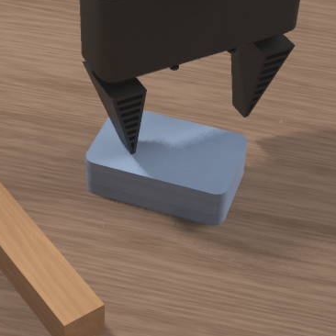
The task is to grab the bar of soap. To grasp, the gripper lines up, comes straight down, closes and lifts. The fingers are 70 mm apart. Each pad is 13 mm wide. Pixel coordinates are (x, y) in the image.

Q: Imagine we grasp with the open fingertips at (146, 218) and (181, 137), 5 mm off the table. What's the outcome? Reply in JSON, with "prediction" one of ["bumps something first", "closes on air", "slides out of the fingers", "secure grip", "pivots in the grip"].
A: {"prediction": "secure grip"}
